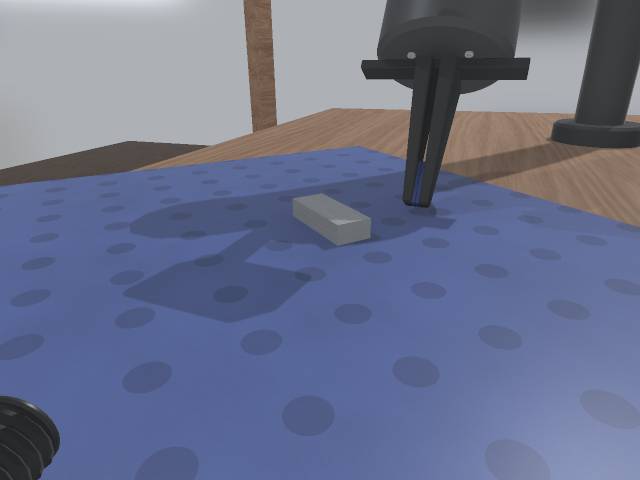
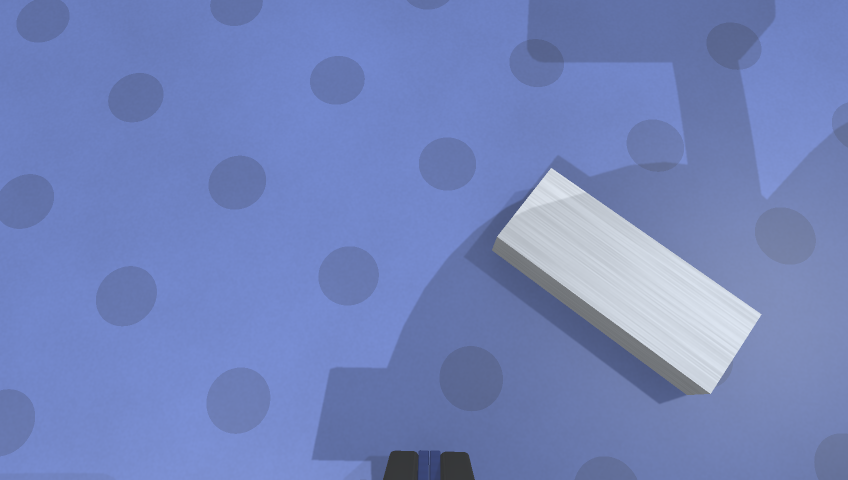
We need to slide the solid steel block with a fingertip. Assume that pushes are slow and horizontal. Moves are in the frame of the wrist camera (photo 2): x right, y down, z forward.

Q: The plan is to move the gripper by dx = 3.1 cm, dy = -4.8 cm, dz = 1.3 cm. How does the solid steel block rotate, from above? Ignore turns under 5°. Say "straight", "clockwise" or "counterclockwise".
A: clockwise
